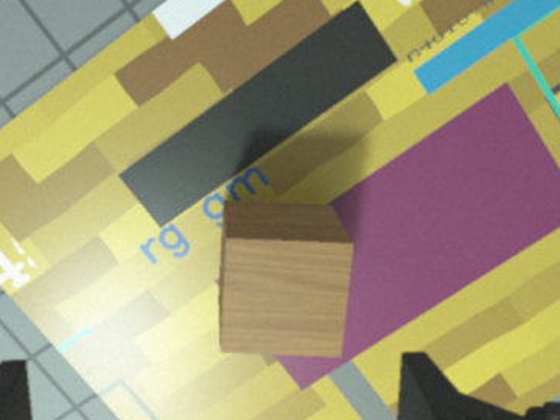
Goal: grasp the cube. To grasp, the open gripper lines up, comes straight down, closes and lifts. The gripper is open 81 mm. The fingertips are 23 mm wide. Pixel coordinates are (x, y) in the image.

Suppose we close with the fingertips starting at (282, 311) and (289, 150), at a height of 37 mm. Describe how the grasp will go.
A finger hits the cube on the way in.
